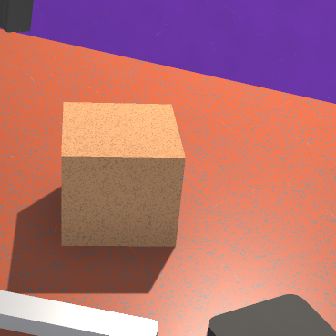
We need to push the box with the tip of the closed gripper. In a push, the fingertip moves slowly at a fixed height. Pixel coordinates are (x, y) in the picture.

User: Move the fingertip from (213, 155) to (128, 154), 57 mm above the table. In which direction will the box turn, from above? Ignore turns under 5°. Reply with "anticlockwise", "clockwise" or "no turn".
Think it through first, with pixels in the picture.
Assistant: In the picture, it goes mostly left.
The center of mass is at (118, 172). Projected to the push's height, it's at (119, 154).
The push's line passes through the center of mass.
Pushing left, through the center of mass, slides it with almost no turn.
Answer: no turn
